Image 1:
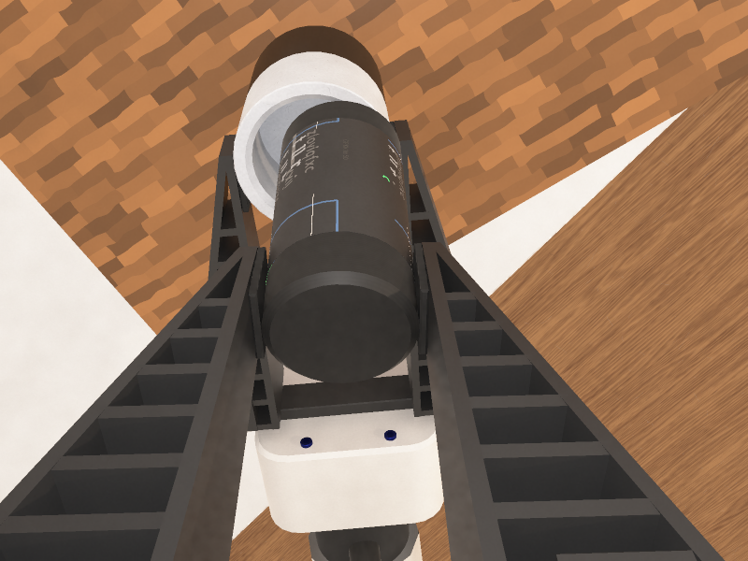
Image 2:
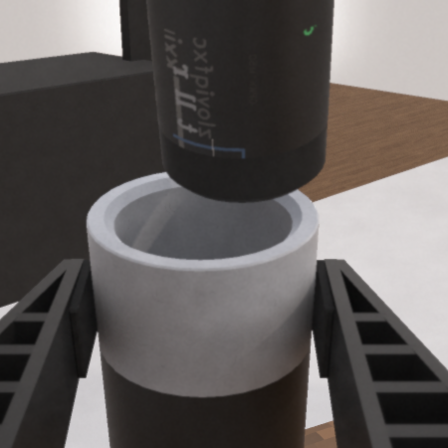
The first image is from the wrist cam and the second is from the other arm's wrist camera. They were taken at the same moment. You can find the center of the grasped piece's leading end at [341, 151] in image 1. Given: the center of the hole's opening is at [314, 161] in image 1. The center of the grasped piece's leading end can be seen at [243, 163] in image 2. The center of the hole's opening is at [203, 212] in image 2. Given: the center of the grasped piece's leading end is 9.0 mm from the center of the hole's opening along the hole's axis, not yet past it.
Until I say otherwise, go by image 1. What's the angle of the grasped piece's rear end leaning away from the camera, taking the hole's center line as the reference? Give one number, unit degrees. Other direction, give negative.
9
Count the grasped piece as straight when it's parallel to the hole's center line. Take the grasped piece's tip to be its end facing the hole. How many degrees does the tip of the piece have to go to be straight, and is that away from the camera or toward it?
9°, away from the camera
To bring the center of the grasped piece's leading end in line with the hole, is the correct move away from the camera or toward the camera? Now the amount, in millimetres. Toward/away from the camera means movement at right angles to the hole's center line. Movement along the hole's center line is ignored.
away, 7.3 mm
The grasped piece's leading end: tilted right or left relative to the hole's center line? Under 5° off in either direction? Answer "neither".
neither
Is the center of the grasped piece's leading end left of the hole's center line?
no
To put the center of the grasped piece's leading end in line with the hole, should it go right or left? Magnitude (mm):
left, 8.2 mm
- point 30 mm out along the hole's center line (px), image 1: [313, 205]
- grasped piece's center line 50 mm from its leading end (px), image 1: [341, 258]
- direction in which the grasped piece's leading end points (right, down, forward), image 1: [-0.03, -0.68, 0.74]
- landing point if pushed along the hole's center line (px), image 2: [243, 200]
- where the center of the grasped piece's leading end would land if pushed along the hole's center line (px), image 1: [341, 140]
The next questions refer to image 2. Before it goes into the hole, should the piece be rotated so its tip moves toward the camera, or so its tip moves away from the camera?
It should be rotated so its tip moves toward the camera.
